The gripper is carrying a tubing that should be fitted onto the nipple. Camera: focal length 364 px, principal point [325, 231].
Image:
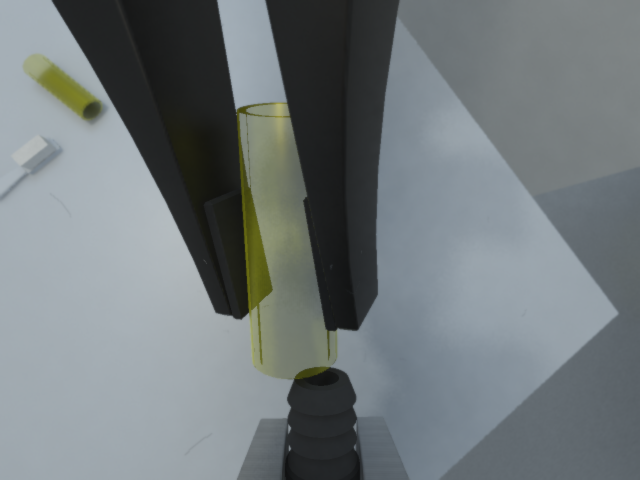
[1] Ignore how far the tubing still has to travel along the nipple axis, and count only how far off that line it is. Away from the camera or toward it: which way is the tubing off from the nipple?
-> away
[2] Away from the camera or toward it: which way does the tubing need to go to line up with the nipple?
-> toward
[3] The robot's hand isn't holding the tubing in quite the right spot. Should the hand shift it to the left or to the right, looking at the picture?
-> It should shift it to the right.
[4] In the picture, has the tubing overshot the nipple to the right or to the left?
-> It has overshot to the left.
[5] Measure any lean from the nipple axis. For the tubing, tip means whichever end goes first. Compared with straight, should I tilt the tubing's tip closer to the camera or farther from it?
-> Closer to the camera.
